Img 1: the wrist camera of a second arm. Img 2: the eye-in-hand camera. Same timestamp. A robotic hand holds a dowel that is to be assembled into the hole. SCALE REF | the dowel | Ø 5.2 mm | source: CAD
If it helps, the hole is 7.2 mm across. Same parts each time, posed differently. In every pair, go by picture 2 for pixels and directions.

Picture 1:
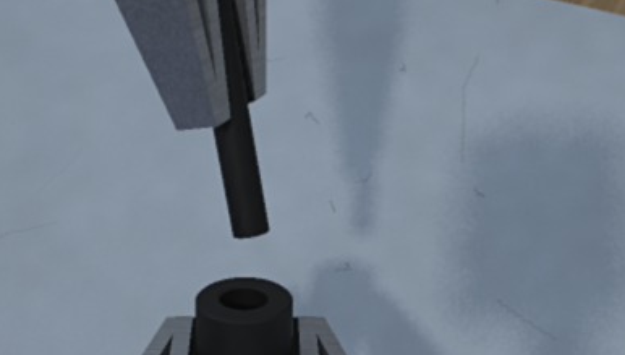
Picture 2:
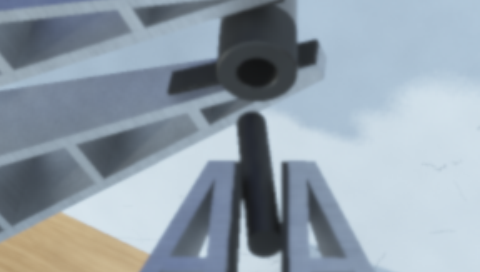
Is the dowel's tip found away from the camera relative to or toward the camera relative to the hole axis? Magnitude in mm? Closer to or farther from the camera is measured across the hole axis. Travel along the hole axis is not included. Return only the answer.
away, 1.6 mm
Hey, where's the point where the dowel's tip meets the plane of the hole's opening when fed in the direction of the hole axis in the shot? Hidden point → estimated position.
(252, 80)

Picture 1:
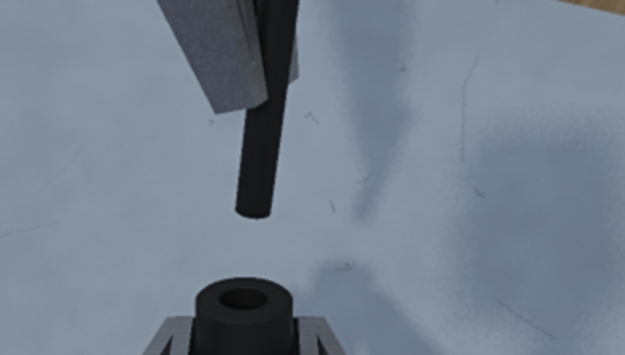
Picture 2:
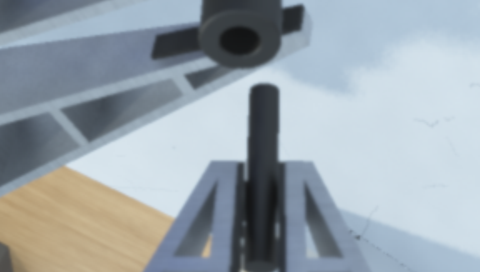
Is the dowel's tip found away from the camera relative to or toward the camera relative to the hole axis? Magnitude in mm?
toward, 0.6 mm
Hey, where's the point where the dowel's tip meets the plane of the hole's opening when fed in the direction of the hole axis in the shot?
(265, 40)

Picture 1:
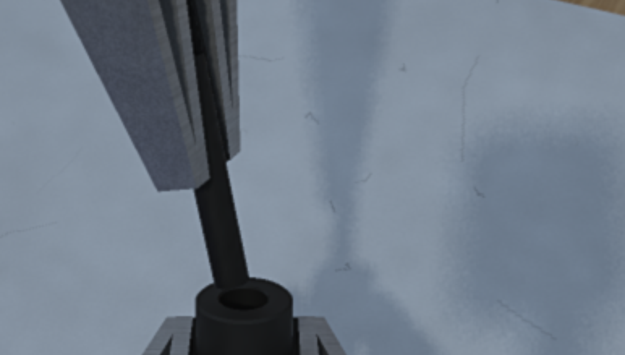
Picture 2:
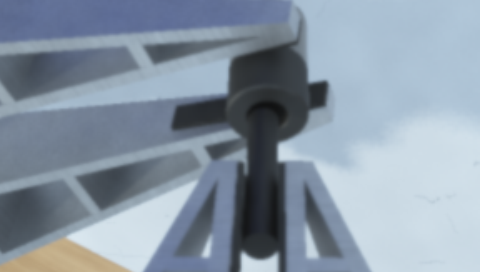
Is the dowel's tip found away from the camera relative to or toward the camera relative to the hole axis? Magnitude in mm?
toward, 1.6 mm
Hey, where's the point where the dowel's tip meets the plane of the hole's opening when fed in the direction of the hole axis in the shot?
(263, 110)
